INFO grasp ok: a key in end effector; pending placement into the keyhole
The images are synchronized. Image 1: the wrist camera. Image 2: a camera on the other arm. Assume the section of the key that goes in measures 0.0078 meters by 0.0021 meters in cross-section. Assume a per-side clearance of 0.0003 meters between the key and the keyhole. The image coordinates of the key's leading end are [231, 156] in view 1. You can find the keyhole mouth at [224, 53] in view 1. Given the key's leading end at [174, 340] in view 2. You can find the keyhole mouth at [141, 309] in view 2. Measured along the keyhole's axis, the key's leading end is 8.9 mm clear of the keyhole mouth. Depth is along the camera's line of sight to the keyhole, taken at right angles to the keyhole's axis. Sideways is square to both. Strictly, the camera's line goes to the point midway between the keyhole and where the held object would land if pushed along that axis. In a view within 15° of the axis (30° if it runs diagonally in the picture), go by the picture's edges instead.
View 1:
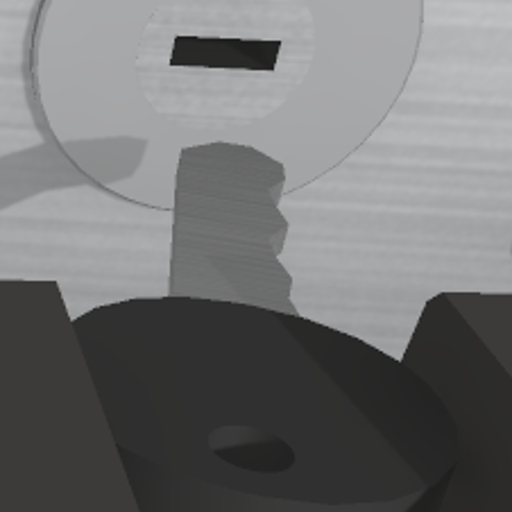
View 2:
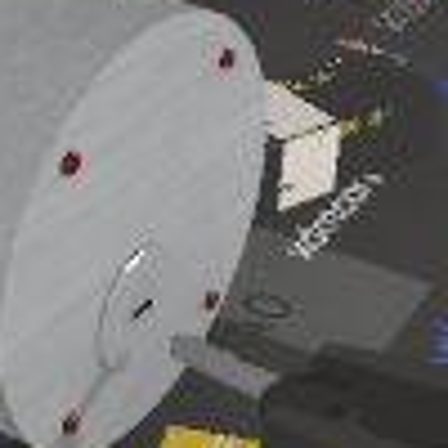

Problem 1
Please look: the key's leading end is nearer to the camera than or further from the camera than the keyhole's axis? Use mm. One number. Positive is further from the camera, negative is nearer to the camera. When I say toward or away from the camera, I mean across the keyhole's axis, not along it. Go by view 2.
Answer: 2.7
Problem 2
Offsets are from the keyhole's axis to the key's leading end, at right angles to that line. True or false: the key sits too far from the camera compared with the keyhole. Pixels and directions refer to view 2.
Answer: True
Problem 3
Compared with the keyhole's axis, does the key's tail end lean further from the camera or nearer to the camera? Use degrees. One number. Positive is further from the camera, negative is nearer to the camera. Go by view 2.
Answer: -15.0
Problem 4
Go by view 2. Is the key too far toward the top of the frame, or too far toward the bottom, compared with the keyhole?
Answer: Too far toward the bottom
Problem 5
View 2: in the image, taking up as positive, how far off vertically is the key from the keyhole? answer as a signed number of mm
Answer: -3.5 mm
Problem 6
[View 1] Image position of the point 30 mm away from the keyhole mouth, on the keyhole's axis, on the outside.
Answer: [323, 260]
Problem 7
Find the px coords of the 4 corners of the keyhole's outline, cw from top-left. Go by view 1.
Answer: [175, 35], [281, 40], [273, 70], [168, 65]
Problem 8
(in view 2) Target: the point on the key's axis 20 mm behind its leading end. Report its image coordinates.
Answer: [240, 372]
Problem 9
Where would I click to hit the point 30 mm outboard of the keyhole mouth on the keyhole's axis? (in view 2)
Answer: [259, 358]
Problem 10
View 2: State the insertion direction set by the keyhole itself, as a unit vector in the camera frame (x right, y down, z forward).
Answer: [-0.86, -0.32, 0.39]
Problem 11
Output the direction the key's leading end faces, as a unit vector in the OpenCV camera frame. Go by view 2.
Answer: [-0.73, -0.29, 0.62]
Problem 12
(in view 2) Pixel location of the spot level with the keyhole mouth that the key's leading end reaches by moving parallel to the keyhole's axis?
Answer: [140, 326]
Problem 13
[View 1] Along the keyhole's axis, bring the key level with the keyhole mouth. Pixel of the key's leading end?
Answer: [209, 103]
